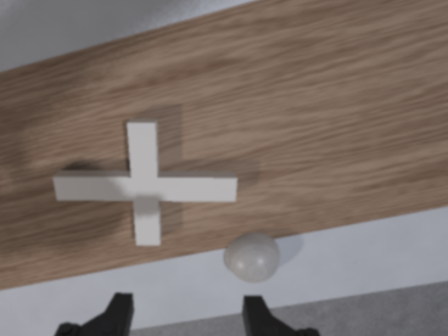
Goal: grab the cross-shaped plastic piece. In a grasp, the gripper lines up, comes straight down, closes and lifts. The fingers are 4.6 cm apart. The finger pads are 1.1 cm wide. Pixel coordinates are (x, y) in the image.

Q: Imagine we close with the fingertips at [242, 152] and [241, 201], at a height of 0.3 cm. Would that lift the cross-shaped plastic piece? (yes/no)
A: no
